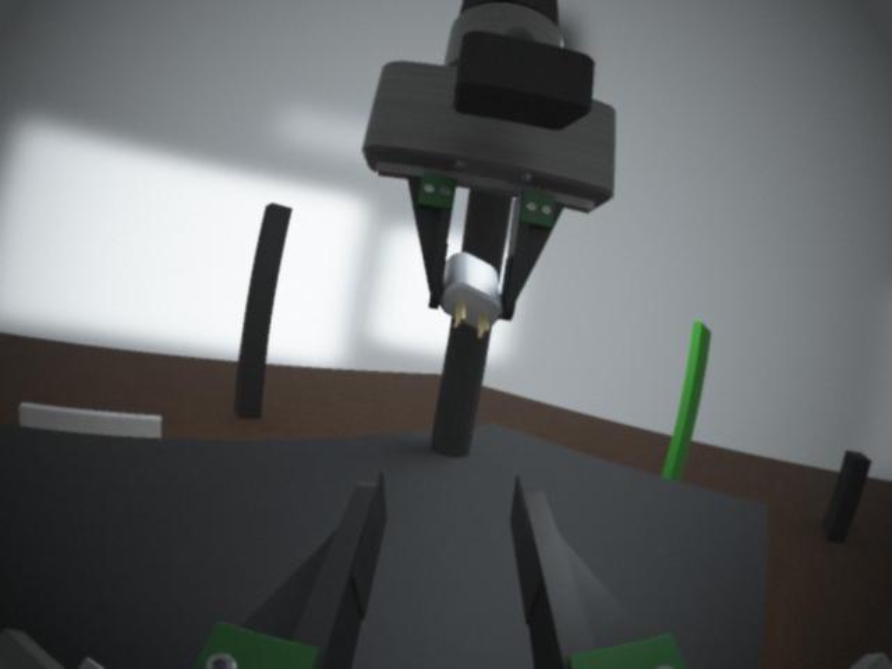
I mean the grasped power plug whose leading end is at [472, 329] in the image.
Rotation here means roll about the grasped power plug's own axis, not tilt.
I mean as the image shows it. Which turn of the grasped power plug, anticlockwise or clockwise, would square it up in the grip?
anticlockwise
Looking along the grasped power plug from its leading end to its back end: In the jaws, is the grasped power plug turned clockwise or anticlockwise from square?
clockwise
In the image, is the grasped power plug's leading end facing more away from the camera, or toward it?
toward
